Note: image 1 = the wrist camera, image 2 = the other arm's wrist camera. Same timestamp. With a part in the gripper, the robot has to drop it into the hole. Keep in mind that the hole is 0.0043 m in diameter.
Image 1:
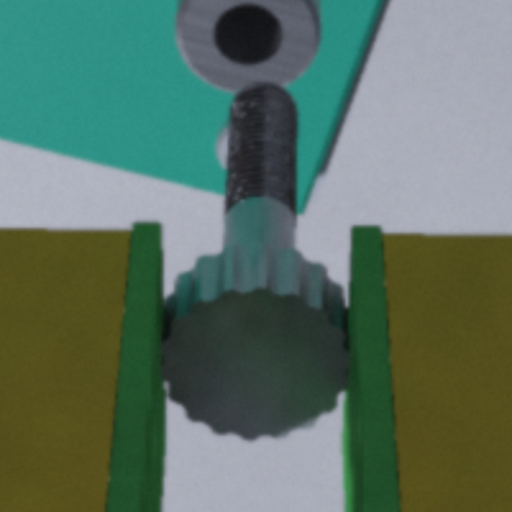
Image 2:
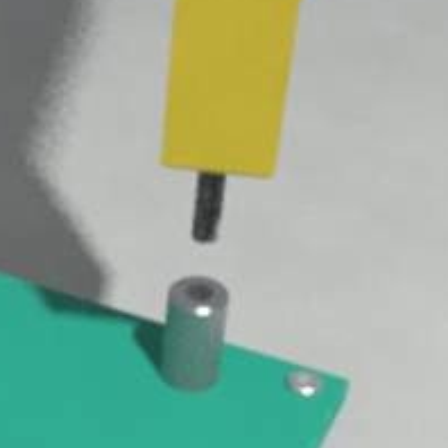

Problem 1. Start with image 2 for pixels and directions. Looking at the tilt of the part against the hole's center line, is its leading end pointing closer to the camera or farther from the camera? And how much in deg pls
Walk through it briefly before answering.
If it were straight, the part would be seen about 56° from end-on
It's seen about 55° from end-on
Its rear end leans 56 - 55 = 1° closer to the camera, so its leading end points farther from the camera
Answer: 1° farther
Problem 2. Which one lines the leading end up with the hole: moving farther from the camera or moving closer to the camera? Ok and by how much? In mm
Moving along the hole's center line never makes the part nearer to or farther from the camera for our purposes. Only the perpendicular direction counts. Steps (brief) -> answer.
Image 2: leading end at (204, 237), hole at (199, 292)
Image 1: leading end at (263, 109), hole at (248, 34)
Let g be the gap along the axis, d the offset away from image 2's camera, and s the offset to the right in image 2
s ≈ -0.1 mm
In image 2 it looks 7.8 mm out along the axis: 0.81 g + 0.59 d = 7.8
In image 1 it looks 1.0 mm across the axis (right is positive): 1.0 d + 0.05 s = 1.0
Solving: g = 8.9 mm, d = 1.0 mm
Answer: 1.0 mm closer
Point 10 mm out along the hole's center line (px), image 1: (246, 121)
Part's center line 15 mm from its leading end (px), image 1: (259, 258)
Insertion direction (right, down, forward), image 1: [-0.01, -0.60, 0.80]
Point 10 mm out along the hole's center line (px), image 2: (205, 234)
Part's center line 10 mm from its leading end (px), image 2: (211, 176)
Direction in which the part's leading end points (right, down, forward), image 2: [0.00, 0.72, 0.69]
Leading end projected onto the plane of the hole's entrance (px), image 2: (199, 288)
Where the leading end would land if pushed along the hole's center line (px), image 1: (264, 33)
